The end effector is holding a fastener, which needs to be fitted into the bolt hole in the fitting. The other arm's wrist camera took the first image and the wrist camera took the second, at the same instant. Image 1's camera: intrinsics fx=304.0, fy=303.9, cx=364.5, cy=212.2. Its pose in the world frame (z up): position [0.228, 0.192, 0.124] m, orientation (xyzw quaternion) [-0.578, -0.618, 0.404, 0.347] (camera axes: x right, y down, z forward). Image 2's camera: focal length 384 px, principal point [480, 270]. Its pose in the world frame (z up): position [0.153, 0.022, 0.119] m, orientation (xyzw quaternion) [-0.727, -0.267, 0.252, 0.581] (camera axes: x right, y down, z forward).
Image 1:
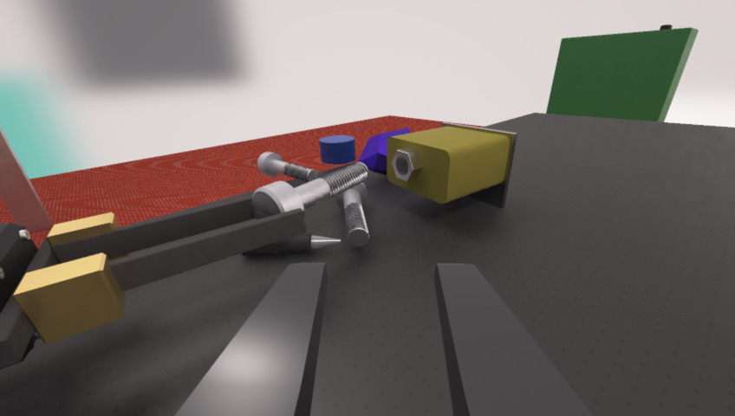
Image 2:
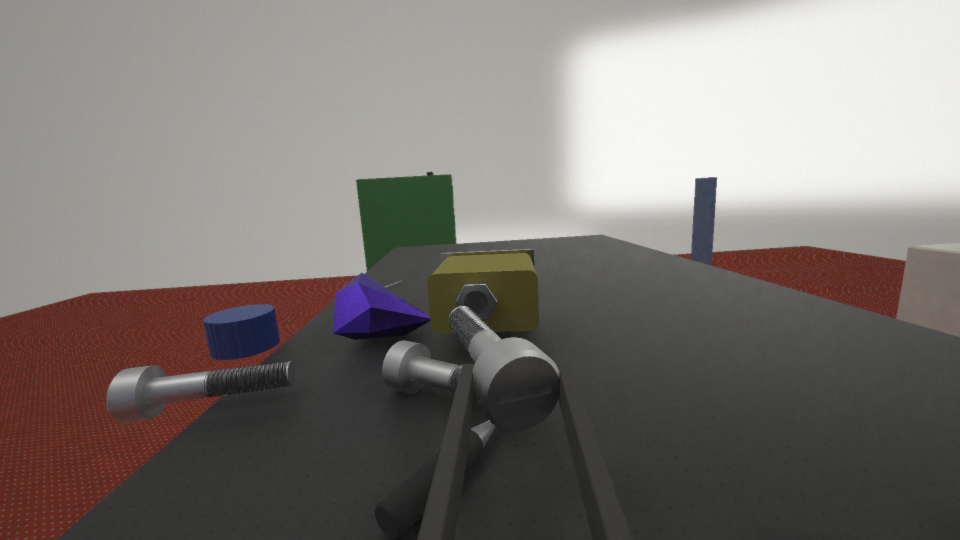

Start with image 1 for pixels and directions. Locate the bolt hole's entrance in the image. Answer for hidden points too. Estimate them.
[401, 165]
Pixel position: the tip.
[361, 171]
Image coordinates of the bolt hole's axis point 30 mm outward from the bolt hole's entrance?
[372, 173]
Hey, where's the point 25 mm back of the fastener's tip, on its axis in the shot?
[340, 180]
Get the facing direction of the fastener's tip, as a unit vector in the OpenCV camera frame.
[0.58, -0.36, 0.73]
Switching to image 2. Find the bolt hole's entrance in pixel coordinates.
[476, 302]
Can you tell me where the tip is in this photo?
[461, 318]
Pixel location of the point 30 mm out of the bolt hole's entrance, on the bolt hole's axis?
[471, 317]
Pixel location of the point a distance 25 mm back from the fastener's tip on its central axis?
[473, 332]
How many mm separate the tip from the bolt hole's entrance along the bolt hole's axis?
37.2 mm
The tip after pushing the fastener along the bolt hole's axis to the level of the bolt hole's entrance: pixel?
[468, 300]
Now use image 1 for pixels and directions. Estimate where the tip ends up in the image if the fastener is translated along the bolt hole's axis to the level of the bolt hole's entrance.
[397, 162]
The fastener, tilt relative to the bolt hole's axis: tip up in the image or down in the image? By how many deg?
6.8° up
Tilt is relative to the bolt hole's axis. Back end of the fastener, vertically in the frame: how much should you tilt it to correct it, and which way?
6.8°, up
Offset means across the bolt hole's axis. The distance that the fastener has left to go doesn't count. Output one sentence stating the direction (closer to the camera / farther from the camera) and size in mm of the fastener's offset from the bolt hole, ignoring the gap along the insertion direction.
The fastener is 4.3 mm farther from the camera.
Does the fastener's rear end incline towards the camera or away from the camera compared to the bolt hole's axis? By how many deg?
19.5° towards
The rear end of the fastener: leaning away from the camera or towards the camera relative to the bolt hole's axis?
Towards
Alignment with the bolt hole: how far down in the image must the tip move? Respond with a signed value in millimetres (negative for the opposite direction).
3.4
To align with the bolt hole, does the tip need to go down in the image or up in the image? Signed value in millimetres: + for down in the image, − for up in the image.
3.4
